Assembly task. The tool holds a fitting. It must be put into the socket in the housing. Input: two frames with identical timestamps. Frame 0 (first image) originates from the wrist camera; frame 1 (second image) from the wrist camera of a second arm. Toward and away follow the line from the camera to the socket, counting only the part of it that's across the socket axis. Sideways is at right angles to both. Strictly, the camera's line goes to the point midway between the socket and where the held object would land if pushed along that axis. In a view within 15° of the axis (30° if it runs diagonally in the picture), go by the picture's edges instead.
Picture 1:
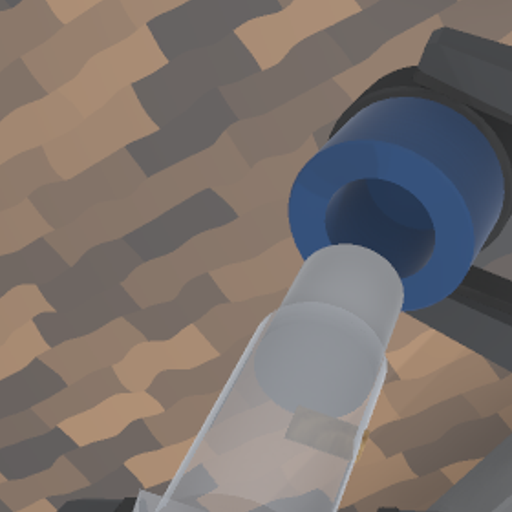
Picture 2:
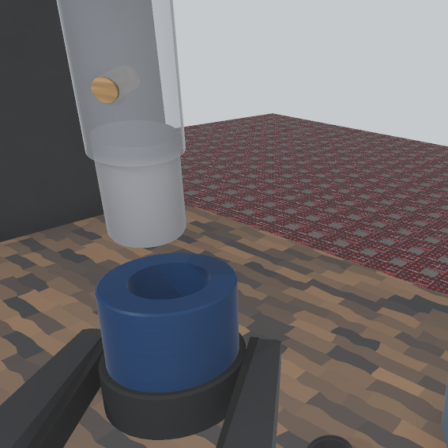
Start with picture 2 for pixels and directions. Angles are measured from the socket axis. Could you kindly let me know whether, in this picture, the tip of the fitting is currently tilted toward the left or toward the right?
The tip is tilted toward the right.
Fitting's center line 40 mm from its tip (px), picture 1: (264, 478)
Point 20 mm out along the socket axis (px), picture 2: (161, 189)
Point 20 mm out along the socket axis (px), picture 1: (328, 297)
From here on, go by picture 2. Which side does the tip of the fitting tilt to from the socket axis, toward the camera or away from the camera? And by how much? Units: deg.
Away, 7 deg
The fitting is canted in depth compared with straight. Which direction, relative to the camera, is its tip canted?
Away from the camera
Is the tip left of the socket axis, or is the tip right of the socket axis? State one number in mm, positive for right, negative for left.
-3.1
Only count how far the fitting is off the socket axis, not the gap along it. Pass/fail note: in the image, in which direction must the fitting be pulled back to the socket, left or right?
Right
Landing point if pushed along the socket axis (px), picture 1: (380, 249)
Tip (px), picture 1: (352, 287)
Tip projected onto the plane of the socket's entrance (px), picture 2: (153, 281)
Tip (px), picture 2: (148, 229)
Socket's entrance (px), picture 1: (380, 230)
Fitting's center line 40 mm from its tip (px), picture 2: (118, 13)
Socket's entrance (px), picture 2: (169, 279)
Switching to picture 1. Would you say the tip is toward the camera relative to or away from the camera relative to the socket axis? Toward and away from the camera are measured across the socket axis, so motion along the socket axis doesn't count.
Away
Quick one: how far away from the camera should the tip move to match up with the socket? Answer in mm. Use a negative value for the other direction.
-2.6
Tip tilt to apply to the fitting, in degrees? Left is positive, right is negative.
-7°
